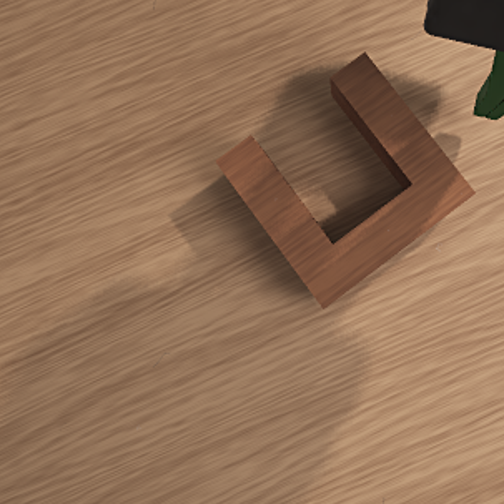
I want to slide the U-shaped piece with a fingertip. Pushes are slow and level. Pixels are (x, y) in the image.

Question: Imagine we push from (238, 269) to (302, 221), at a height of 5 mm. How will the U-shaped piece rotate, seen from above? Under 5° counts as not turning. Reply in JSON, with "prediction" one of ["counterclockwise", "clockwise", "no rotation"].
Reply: {"prediction": "no rotation"}
